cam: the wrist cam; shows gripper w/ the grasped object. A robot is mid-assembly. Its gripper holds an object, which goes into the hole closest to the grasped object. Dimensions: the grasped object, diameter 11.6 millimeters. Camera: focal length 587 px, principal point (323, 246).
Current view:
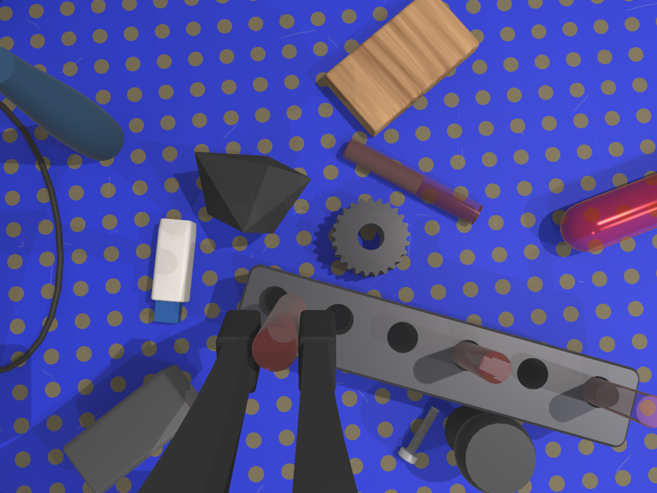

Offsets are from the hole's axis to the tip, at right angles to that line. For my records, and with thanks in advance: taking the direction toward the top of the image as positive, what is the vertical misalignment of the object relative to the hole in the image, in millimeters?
-2.1 mm
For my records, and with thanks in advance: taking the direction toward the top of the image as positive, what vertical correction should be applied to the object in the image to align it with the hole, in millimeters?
+2.1 mm
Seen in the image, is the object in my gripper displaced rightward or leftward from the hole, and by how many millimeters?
Rightward, 9.5 mm
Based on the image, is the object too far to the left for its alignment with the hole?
No
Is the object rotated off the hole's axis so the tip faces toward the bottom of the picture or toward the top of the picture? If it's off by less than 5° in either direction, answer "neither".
Up
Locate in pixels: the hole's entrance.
(274, 301)
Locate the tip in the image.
(291, 308)
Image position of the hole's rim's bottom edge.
(273, 316)
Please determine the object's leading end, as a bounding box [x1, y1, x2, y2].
[277, 294, 304, 321]
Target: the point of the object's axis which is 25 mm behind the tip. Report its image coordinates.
(287, 318)
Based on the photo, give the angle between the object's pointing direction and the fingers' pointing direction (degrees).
16
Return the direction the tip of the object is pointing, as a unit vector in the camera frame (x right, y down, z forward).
[0.00, -0.03, 1.00]
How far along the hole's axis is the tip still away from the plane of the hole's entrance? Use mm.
Unclear from nearly end-on: probably 16 to 43 mm. A side view would settle it.
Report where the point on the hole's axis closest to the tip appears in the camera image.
(266, 302)
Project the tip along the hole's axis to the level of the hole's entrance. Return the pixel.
(295, 306)
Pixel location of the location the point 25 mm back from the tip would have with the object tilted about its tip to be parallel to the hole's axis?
(287, 310)
